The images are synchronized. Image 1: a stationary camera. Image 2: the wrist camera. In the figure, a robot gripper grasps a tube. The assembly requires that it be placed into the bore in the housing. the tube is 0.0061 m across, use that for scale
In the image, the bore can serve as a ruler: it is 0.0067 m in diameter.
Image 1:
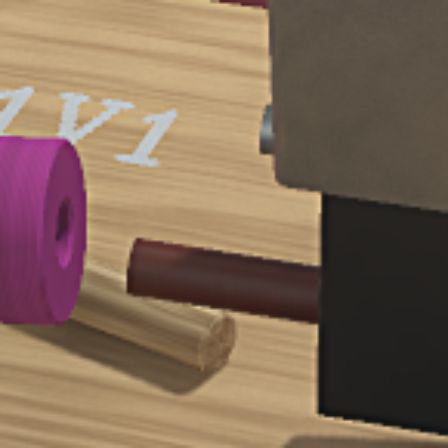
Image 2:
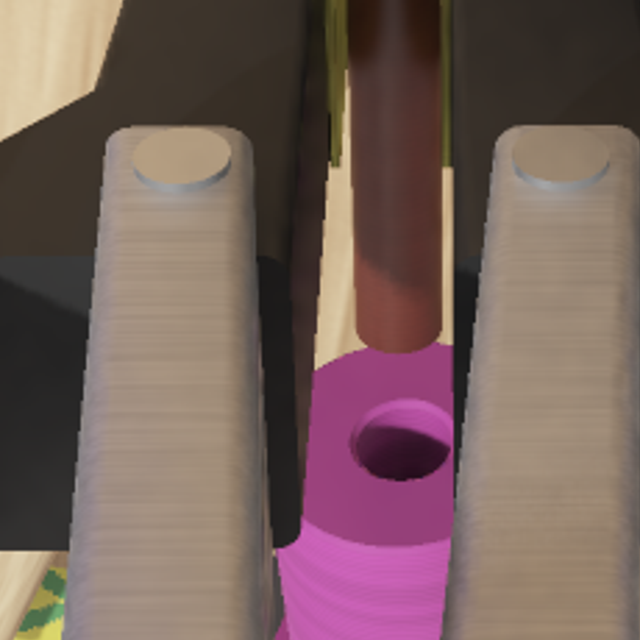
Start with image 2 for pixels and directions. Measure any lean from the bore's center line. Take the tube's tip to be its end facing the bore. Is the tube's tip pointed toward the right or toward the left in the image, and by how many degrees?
Toward the left, 3.6°
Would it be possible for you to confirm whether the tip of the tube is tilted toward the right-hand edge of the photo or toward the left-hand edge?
It is tilted toward the left-hand edge.
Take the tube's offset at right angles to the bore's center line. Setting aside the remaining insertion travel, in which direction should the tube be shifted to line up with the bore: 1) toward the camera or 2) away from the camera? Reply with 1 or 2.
1
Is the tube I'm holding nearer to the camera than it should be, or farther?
It's farther than it should be.
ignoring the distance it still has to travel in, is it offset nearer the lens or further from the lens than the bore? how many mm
further from the lens, 4 mm
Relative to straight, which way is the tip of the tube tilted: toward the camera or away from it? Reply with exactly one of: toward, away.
toward
